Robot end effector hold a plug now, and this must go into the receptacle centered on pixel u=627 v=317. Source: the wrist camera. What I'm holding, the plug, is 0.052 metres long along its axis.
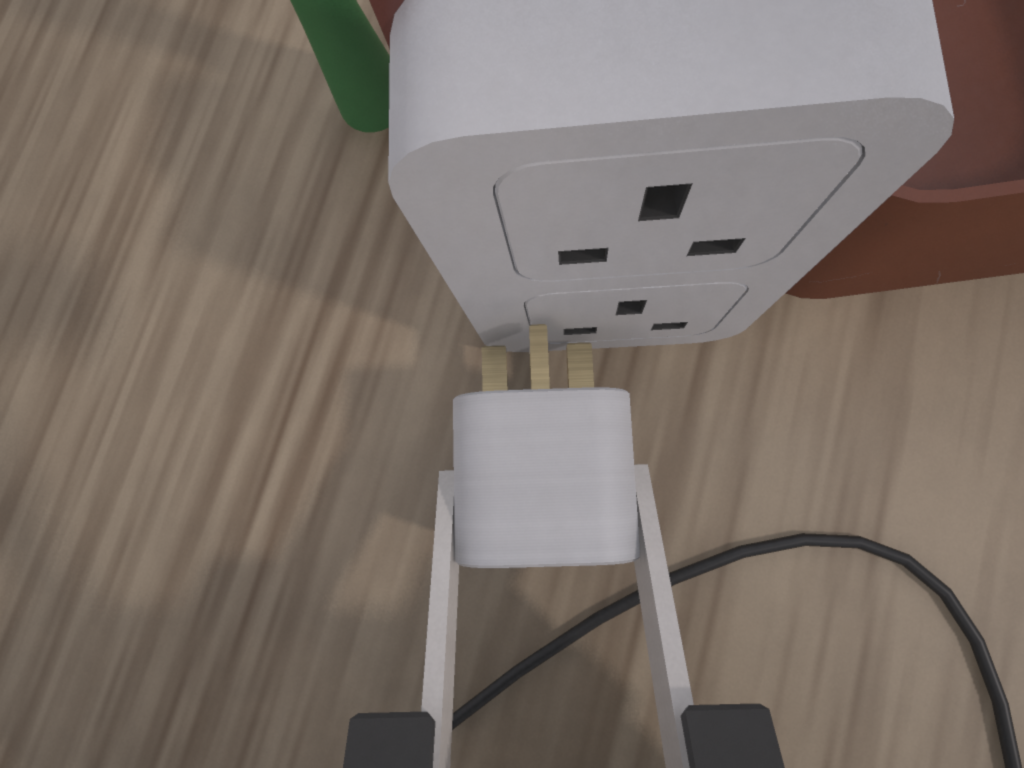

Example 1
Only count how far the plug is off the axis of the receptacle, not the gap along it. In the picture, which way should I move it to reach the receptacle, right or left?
right
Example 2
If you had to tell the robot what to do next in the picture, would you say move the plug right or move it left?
I'd say move it right.
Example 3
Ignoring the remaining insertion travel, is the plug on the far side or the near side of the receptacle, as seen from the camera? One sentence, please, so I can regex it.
It is on the far side.
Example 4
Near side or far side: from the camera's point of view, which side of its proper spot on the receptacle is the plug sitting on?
Far side
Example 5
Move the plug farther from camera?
No
